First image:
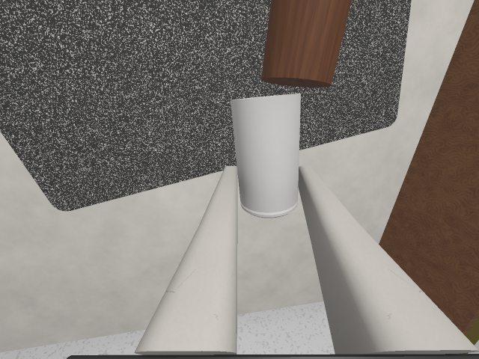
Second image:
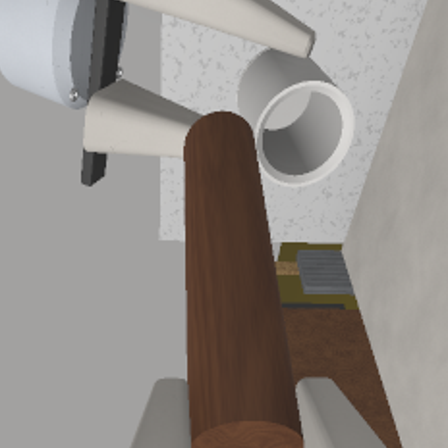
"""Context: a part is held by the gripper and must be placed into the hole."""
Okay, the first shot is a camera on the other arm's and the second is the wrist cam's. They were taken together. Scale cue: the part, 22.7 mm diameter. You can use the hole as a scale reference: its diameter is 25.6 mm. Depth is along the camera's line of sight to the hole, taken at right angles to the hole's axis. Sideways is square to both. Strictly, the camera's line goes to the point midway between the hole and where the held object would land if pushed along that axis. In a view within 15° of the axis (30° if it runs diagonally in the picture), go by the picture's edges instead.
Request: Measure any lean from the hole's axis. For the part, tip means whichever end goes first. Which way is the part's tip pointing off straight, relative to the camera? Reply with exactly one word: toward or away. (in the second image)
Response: toward
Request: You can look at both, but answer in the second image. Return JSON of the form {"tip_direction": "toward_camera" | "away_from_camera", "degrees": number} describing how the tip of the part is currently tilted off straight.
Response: {"tip_direction": "toward_camera", "degrees": 9}
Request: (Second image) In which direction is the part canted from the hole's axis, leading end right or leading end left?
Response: right
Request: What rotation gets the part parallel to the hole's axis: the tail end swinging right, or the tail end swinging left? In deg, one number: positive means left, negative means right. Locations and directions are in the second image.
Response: -6
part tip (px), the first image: (294, 83)
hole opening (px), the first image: (264, 96)
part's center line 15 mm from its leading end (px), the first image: (304, 29)
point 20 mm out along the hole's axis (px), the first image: (262, 45)
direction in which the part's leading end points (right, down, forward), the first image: [-0.10, 0.93, 0.35]
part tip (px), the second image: (218, 147)
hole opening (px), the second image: (303, 137)
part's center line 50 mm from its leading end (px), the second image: (227, 247)
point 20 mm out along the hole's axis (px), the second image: (315, 159)
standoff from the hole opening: 4 mm
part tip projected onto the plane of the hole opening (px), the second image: (218, 143)
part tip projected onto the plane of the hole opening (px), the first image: (294, 94)
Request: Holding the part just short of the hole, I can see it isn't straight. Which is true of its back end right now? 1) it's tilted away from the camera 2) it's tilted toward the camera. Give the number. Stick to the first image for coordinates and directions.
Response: 1
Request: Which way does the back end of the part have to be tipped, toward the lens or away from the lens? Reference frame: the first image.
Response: Toward the lens
